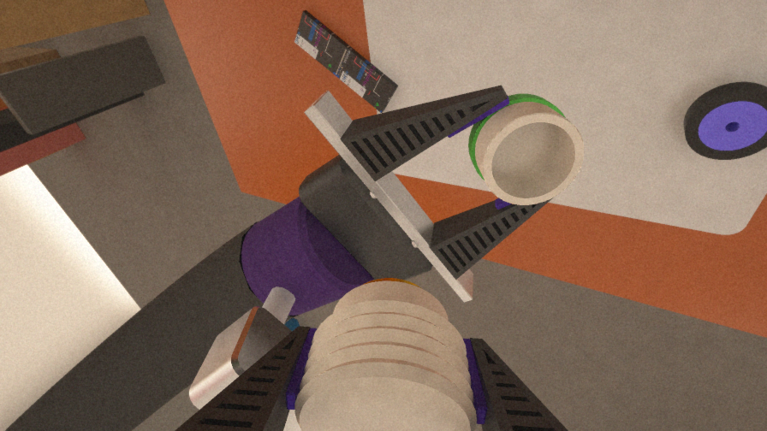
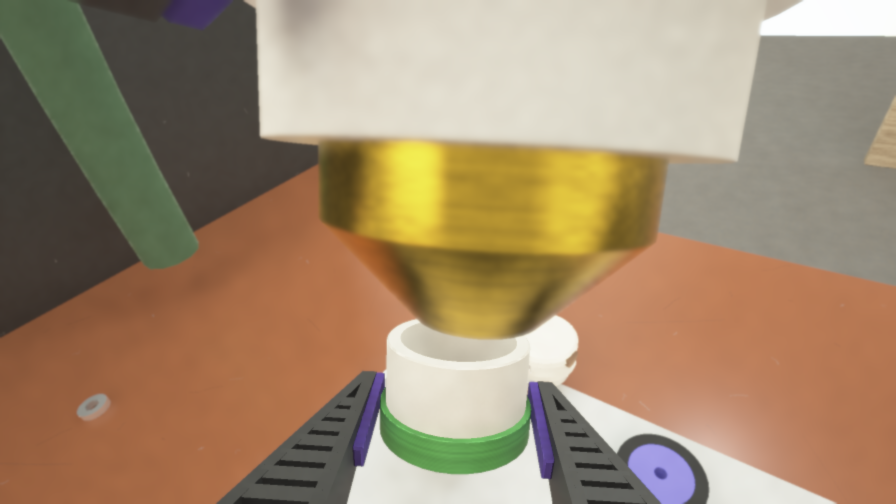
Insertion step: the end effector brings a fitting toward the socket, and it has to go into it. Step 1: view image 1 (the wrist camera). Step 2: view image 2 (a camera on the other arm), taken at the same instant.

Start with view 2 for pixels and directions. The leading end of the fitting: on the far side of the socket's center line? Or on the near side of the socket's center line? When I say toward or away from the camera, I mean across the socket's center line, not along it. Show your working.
View 2: tip at (476,314), socket at (458,337)
View 1: tip at (391,291), socket at (532,162)
Let g be the gap along the axis, d the offset away from view 2's camera, and s the offset to the right in view 2
s ≈ 2.5 mm
In view 2 it looks 2.4 mm out along the axis: 0.94 g + 0.35 d = 2.4
In view 1 it looks -66.3 mm across the axis (right is positive): 0.99 d - 0.15 s = -66.3
Solving: g = 27.3 mm, d = -66.6 mm
So: Near side

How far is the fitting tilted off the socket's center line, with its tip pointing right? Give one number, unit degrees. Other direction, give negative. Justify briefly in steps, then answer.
Tip at (476,314)
20 mm back along its center line: (491,107)
If it were straight, that would be at (488,108)
The difference has a component of 2.4 px right
At about 10.87 px/mm, that's 2.4 / 10.87 = 0.2 mm
Its tail end leans asin(0.2 / 20) = 1° that way, so its tip points left
So: -1

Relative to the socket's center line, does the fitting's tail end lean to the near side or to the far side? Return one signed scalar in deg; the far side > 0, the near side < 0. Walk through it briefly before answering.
If it were straight, the fitting would be seen about 72° from end-on
It's seen about 70° from end-on
Its tail end leans 72 - 70 = 2° to the near side, so its tip points to the far side
So: -2

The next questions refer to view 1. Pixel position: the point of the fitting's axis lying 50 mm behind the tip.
(384,426)

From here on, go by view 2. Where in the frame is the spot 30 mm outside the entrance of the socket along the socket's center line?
(464,224)

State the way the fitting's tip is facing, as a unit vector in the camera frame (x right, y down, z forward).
[-0.05, 0.98, 0.20]

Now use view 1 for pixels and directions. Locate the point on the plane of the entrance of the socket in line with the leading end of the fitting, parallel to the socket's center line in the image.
(393,249)

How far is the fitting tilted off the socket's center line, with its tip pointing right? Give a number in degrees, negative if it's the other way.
+2
